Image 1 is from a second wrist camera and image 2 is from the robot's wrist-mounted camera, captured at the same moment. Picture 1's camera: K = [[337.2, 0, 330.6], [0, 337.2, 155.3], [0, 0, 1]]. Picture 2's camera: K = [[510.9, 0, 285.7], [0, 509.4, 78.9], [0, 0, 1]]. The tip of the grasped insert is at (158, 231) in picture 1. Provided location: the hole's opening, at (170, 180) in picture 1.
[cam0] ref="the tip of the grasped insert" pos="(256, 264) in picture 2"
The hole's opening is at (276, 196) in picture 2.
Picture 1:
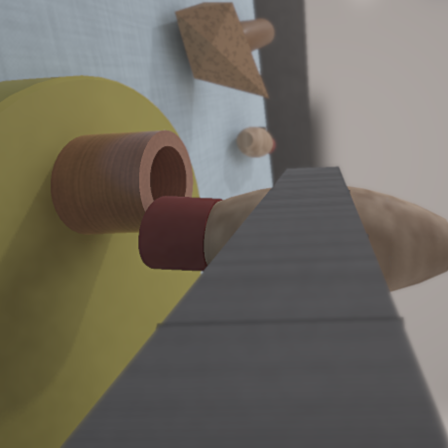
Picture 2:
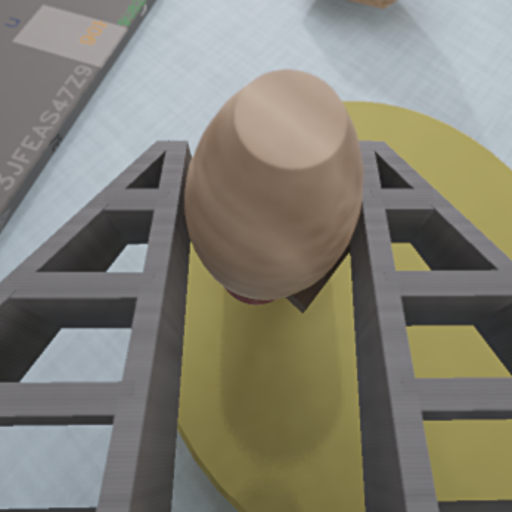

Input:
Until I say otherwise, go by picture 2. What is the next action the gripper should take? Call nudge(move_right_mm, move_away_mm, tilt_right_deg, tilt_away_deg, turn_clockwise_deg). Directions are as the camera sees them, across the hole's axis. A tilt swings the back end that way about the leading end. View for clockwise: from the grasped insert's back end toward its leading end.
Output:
nudge(4.2, 15.3, -4, 3, 0)
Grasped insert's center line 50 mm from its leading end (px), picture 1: (395, 242)
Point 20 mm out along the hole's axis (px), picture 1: (249, 176)
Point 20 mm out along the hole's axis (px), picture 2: (277, 153)
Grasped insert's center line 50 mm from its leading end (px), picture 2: (281, 158)
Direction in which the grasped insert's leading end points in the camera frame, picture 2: [-0.10, 0.54, 0.83]
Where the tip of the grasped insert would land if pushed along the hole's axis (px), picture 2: (257, 269)
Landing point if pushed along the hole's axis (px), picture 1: (142, 232)
